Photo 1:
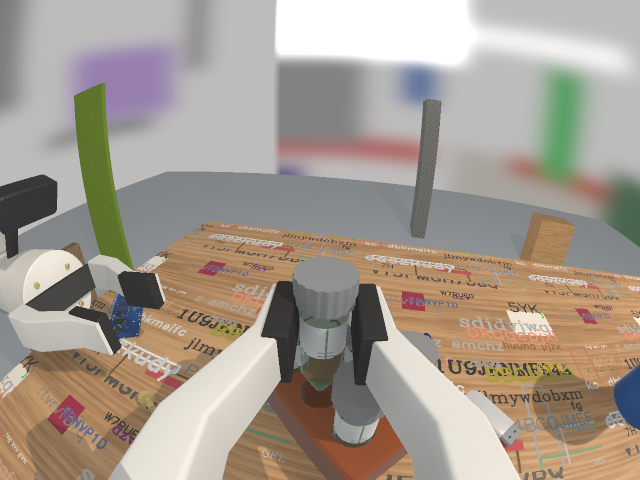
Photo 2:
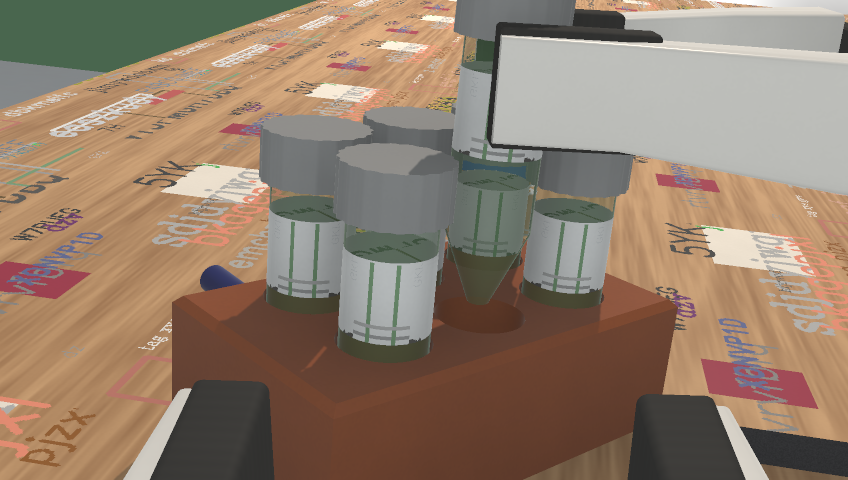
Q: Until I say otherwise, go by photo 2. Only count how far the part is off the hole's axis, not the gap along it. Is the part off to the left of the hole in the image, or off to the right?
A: It's off to the left.
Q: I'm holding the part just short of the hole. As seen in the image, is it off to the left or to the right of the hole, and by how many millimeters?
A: To the left, 0.8 mm
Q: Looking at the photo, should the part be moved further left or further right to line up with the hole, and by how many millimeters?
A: Further right, 0.8 mm
